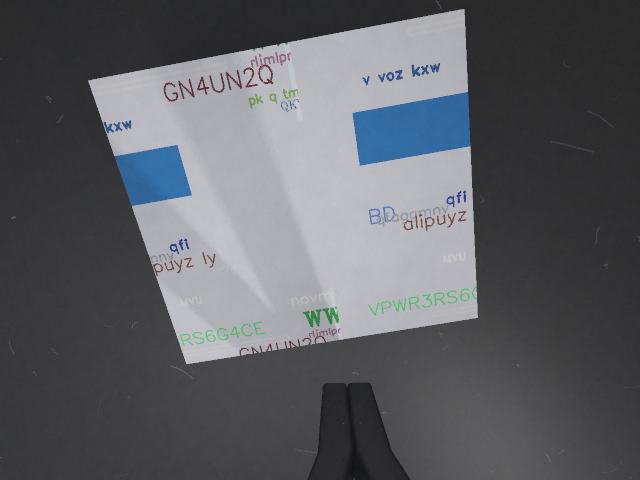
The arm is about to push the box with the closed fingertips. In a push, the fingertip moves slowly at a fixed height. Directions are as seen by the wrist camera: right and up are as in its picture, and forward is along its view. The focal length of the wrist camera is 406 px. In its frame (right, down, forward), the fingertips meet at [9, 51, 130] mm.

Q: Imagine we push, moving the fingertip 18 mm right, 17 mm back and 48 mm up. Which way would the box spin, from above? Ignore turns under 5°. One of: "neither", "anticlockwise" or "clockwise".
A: anticlockwise
